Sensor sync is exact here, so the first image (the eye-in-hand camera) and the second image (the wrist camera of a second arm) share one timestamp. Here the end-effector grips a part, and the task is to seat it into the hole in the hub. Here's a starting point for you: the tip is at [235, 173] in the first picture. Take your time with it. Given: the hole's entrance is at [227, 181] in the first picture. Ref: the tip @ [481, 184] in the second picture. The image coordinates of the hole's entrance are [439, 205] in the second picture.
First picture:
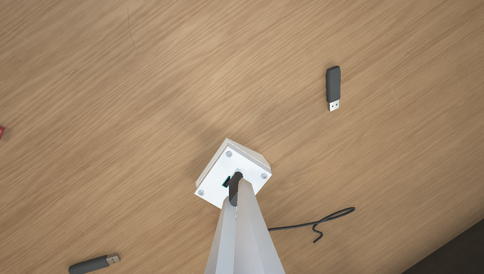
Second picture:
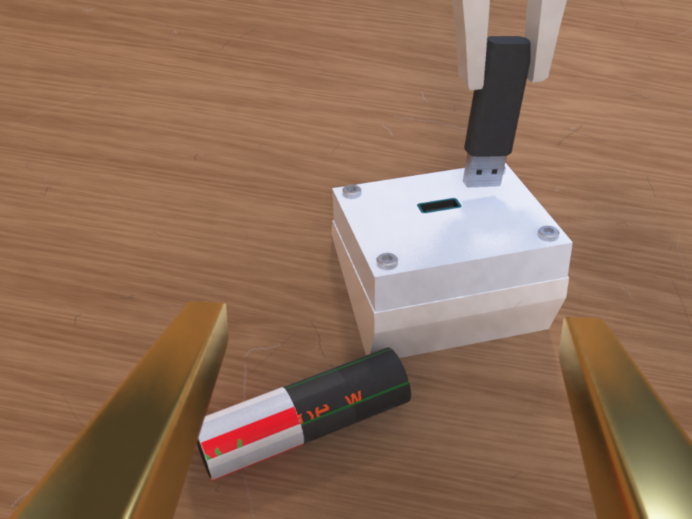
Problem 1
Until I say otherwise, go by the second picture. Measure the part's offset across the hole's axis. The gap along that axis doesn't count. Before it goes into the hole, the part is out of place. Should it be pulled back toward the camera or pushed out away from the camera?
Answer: Pulled back
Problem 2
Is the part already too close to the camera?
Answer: No
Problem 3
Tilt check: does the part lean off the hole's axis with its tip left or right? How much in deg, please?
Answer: 6 degrees left
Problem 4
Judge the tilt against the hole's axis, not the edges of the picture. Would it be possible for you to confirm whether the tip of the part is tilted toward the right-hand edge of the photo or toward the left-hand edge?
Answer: It is tilted toward the left-hand edge.
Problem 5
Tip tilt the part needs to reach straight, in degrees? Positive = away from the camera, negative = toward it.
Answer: +3°
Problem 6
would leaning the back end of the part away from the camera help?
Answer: no
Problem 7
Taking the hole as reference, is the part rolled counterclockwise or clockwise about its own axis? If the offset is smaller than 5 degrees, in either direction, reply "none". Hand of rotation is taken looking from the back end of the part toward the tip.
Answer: none
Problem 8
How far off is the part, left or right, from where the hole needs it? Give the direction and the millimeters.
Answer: 13.4 mm right
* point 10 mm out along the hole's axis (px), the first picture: [227, 187]
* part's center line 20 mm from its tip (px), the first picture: [236, 182]
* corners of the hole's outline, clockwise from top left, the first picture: [229, 176], [233, 178], [226, 187], [222, 185]
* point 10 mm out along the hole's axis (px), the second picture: [440, 179]
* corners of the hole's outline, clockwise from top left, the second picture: [419, 204], [454, 199], [459, 206], [423, 212]
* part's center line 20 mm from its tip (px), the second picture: [492, 128]
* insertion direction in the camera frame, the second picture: [0.03, 0.82, 0.58]
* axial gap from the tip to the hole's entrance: 5.6 mm
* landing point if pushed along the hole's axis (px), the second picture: [480, 198]
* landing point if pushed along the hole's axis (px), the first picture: [235, 171]
